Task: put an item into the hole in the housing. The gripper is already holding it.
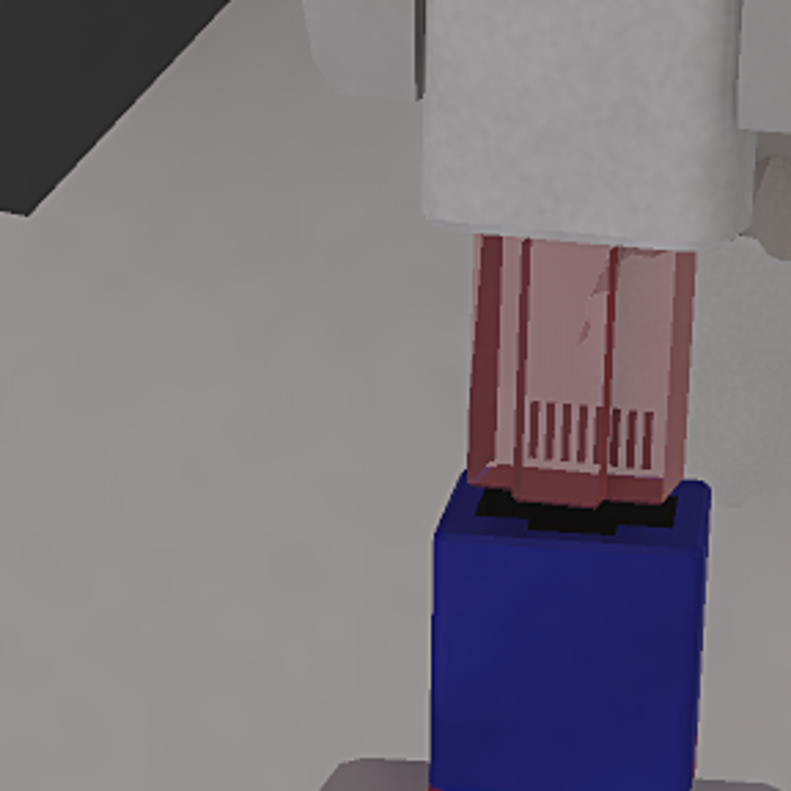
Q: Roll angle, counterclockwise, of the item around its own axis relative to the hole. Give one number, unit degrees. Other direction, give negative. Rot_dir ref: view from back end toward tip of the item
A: -9
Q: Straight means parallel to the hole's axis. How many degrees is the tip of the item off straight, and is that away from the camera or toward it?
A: 2°, toward the camera
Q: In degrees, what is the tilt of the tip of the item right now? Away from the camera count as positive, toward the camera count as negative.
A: -2°
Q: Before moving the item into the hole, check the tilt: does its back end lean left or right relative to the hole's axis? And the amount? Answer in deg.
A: 0°
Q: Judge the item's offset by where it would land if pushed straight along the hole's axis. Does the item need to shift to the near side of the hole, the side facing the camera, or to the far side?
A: far
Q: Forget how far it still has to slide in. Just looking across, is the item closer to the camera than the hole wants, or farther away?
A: closer
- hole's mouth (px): [577, 505]
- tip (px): [576, 484]
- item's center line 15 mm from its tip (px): [587, 228]
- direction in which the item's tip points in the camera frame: [-0.06, 0.94, 0.33]
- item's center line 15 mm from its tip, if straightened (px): [586, 230]
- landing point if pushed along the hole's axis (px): [575, 521]
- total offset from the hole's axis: 3.3 mm
